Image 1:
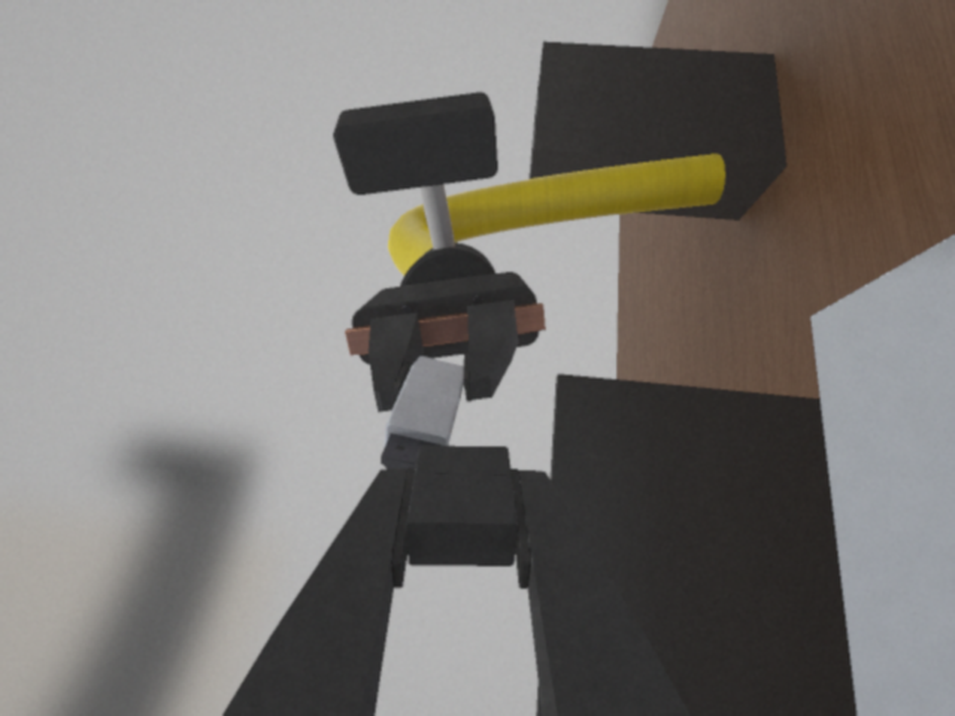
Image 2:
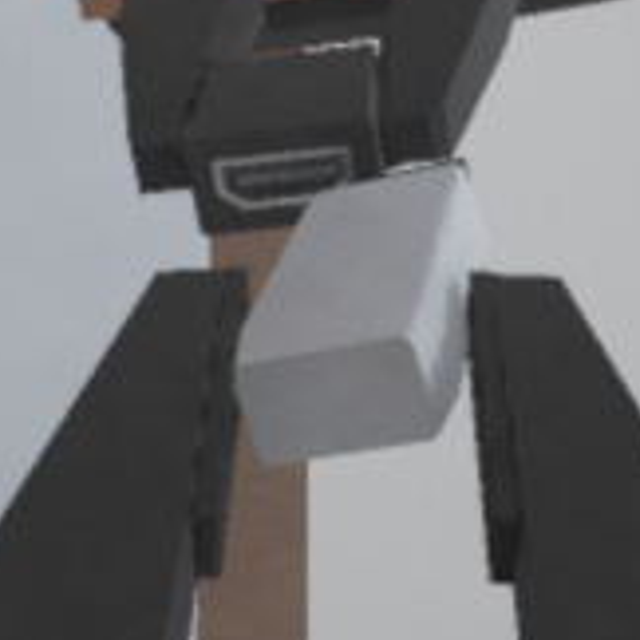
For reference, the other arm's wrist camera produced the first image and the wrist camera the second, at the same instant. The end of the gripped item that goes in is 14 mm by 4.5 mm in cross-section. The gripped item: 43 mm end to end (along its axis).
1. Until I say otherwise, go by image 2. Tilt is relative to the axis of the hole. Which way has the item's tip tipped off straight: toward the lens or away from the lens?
Away from the lens, by 4°.

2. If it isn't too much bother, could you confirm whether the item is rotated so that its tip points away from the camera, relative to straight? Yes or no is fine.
Yes

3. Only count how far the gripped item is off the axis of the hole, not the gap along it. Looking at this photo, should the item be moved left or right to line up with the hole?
It should be moved left.

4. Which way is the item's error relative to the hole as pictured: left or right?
Right

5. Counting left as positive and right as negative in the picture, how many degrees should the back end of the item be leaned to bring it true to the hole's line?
-9°

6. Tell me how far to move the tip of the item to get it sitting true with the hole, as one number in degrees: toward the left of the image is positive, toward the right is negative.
9°

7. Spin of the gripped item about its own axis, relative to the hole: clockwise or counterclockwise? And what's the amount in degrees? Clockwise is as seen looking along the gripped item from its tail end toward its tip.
9° counterclockwise

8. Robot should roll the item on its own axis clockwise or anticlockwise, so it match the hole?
clockwise
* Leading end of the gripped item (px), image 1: (406, 468)
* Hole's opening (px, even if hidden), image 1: (463, 465)
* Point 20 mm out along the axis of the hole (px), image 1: (464, 419)
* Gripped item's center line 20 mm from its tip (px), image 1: (424, 417)
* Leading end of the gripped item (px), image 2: (411, 187)
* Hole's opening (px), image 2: (284, 178)
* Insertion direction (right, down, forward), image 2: [0.04, -0.33, 0.94]
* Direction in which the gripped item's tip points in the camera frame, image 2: [0.19, -0.25, 0.95]
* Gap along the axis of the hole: 1.2 mm
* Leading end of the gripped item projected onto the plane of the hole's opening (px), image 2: (411, 182)
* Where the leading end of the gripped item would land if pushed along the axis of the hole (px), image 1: (406, 471)

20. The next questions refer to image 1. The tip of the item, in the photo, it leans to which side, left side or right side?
left

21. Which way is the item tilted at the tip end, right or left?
Left
